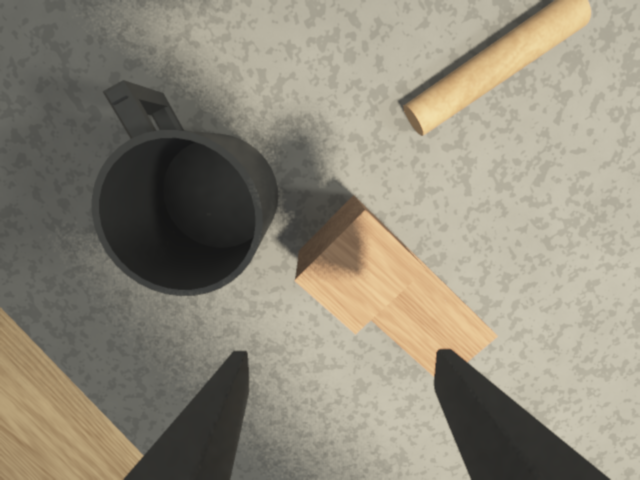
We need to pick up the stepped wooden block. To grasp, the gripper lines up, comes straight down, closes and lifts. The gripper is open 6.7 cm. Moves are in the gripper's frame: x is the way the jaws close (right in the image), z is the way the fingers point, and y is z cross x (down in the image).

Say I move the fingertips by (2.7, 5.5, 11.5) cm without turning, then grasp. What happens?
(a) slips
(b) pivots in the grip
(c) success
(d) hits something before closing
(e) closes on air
e
